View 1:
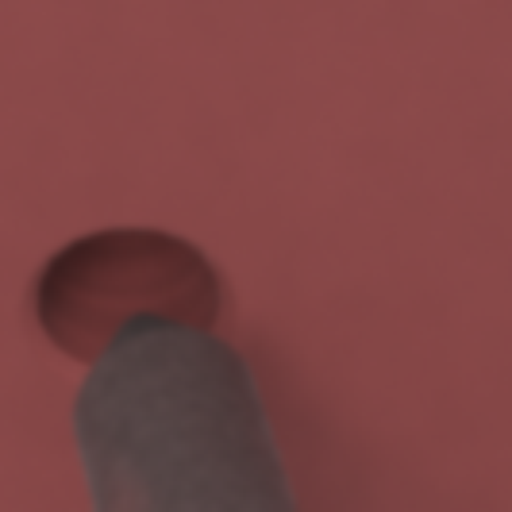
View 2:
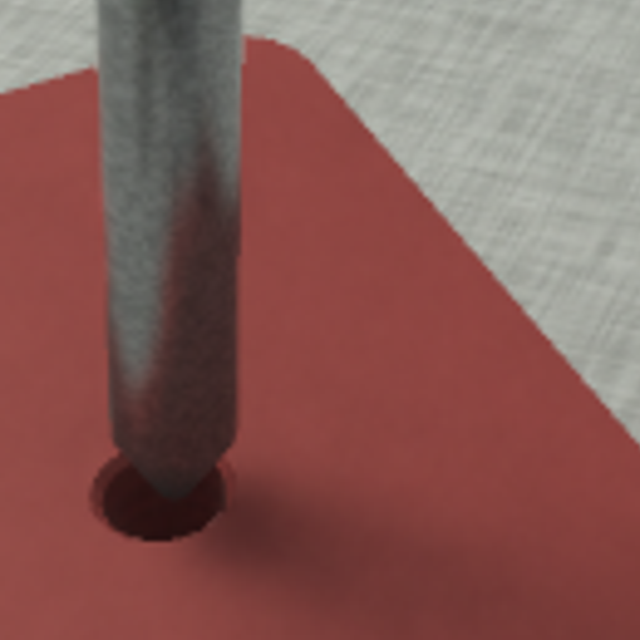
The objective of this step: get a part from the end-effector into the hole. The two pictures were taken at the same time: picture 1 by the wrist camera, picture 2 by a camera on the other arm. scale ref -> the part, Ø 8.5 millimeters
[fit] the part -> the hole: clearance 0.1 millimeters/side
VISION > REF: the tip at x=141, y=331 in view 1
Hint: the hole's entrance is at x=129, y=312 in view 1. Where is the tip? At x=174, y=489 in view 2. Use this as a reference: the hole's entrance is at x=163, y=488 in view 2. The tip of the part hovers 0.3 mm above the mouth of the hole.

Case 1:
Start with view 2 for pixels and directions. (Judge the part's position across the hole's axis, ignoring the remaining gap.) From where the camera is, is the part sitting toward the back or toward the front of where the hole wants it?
front
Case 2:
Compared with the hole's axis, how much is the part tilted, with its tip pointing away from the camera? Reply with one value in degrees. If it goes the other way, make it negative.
-5.9
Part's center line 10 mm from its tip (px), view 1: x=187, y=484
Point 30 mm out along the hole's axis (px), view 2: x=91, y=127
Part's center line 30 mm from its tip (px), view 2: x=170, y=93
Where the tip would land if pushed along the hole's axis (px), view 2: x=175, y=492
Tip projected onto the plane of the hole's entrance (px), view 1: x=140, y=325
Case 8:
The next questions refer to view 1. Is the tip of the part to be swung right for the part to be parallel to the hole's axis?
Yes
